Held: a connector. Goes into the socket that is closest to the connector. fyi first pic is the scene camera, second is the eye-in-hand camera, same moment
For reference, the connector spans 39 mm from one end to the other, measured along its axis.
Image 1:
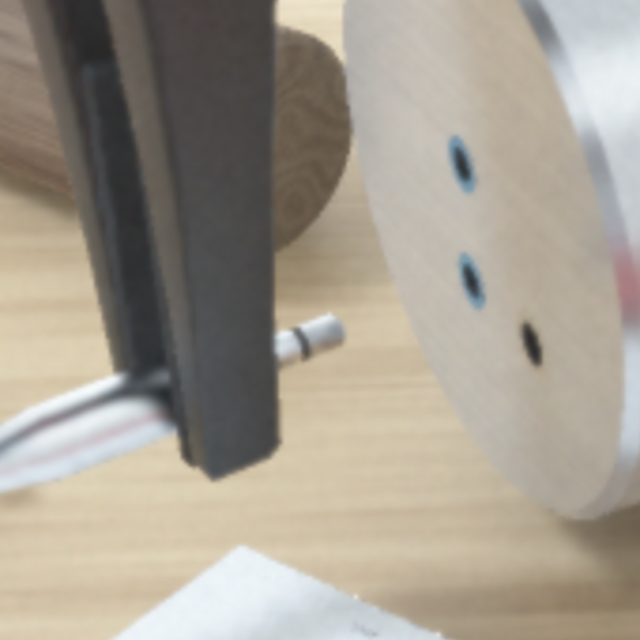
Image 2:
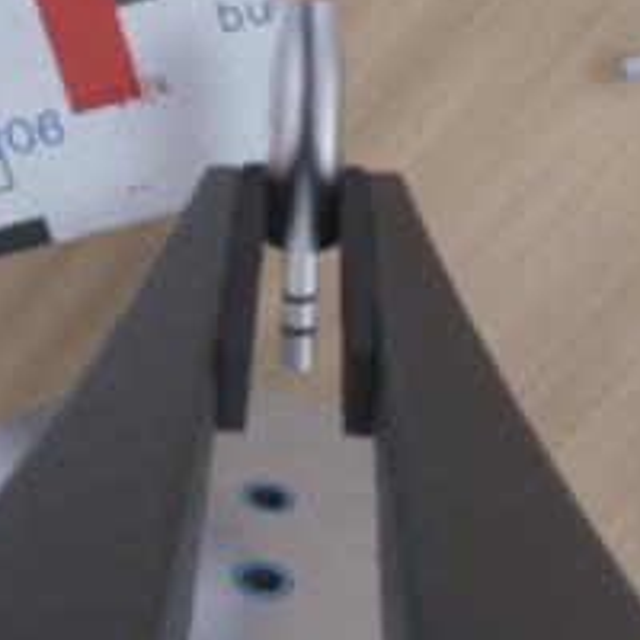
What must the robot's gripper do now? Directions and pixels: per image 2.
Tilt the connector's back end 7 degrees to the right, pivoting on its tip. Shift the connector 1 mm to the left and 1 mm toward the viewer. Then slide it straight in.
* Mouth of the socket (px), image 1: (471, 281)
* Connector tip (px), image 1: (339, 328)
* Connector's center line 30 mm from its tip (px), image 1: (59, 438)
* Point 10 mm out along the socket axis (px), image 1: (381, 309)
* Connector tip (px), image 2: (296, 367)
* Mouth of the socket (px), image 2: (267, 498)
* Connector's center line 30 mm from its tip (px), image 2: (308, 82)
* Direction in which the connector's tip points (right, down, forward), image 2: [-0.04, 0.96, 0.27]
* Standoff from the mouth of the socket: 14 mm
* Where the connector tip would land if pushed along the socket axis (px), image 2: (274, 492)
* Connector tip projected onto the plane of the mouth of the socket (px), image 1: (469, 287)

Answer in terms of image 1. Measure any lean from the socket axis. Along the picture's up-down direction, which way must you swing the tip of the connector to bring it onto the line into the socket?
Downward

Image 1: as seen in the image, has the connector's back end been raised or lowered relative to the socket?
it's been lowered.

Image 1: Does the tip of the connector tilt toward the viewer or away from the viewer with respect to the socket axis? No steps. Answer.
Away
